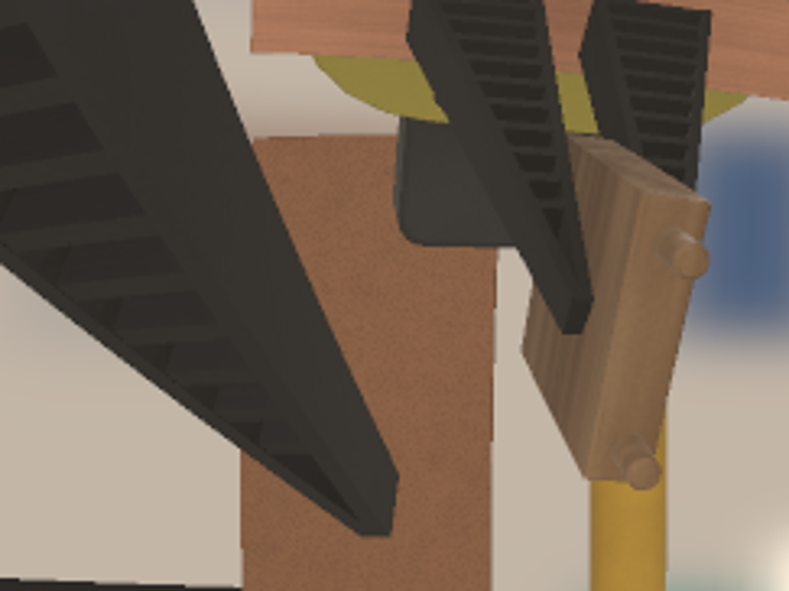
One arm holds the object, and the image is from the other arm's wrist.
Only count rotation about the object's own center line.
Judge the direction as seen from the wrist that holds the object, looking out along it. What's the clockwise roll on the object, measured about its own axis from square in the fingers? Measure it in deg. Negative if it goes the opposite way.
-4

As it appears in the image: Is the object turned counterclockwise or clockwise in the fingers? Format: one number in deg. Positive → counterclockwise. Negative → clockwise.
-4

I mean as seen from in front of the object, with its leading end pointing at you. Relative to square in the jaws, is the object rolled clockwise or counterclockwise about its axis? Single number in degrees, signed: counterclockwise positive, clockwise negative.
-4

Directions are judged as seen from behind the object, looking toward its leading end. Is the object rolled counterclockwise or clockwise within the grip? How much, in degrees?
4° counterclockwise
